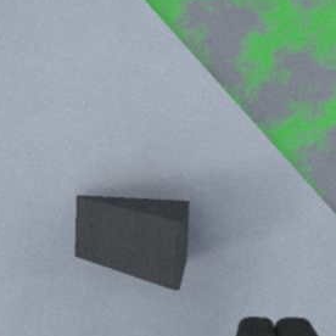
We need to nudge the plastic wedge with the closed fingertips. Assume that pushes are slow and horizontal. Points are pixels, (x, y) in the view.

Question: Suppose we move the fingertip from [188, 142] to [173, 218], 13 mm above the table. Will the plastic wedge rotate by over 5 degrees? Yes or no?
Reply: Yes

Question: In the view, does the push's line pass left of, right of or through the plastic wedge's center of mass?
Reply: Right of it

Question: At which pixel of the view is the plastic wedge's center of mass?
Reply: [144, 236]
